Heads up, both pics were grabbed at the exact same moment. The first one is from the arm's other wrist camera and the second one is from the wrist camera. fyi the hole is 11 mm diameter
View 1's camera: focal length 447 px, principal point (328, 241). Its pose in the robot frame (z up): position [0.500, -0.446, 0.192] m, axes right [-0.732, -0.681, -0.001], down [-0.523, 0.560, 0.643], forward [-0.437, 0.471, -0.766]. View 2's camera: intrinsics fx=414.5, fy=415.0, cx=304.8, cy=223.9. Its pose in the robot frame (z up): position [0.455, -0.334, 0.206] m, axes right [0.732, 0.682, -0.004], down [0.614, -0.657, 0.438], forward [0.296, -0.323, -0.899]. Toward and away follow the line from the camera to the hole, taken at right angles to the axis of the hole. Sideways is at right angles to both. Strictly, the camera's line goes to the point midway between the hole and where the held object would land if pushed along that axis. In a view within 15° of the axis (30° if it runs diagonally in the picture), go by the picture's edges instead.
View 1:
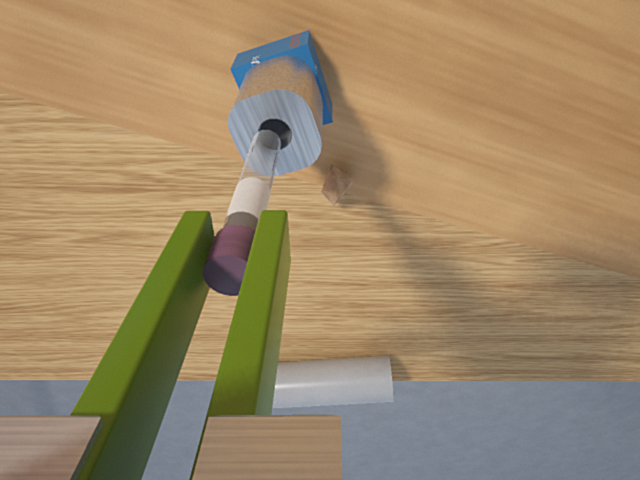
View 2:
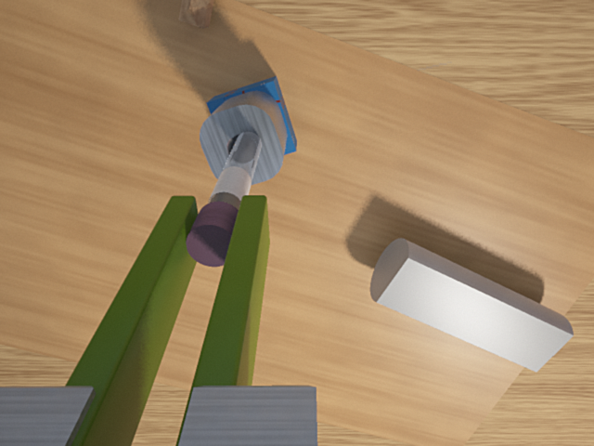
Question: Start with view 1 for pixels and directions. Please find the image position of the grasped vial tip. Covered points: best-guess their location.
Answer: (267, 141)
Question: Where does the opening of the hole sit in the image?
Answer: (274, 134)
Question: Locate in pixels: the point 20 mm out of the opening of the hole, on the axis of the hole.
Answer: (268, 164)
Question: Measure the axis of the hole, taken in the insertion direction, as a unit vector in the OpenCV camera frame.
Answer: [0.00, -0.64, 0.77]
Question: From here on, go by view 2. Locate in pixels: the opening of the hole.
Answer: (242, 149)
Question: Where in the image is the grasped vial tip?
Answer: (249, 143)
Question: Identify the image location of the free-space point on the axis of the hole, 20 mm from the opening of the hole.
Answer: (233, 165)
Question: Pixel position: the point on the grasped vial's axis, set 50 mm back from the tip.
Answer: (226, 204)
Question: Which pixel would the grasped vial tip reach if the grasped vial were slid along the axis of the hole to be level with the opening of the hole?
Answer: (249, 142)
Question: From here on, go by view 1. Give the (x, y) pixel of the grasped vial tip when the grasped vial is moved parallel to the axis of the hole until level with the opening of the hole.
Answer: (267, 141)
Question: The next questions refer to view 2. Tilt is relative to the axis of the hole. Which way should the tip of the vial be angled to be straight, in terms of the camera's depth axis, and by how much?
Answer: Away from the camera, 4°
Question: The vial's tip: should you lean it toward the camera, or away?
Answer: away
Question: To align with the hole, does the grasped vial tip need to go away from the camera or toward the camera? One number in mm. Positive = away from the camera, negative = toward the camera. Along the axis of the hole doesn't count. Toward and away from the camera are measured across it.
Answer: +3.6
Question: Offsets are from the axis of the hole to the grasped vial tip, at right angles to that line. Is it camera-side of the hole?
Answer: Yes.
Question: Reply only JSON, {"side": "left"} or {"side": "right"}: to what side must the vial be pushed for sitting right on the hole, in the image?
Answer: {"side": "left"}
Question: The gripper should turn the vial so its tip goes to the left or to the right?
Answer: So the tip goes to the right.
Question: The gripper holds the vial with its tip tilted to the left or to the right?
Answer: The tip is tilted to the left.
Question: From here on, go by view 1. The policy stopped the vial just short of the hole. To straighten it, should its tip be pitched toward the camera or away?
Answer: Its tip should be pitched toward the camera.
